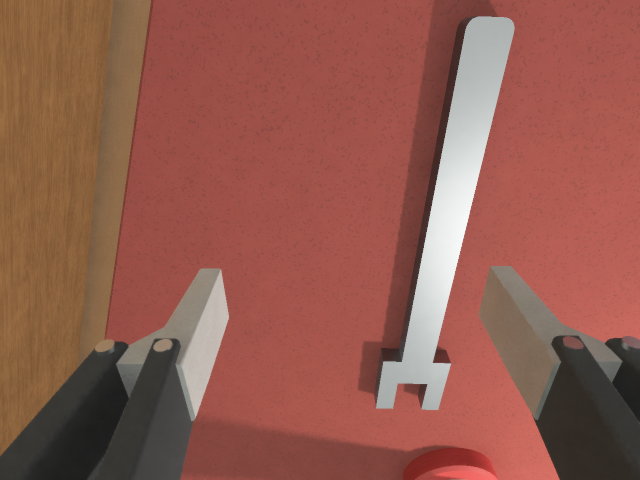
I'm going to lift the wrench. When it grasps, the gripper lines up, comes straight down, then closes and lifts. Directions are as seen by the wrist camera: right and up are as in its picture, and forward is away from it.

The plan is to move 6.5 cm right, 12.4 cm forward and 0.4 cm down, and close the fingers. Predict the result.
It's held firmly, and lifts cleanly.

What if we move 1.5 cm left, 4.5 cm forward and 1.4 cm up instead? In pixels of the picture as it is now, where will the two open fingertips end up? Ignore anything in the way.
(216, 252) and (412, 250)

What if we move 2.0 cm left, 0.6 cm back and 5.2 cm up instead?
(164, 149) and (433, 145)
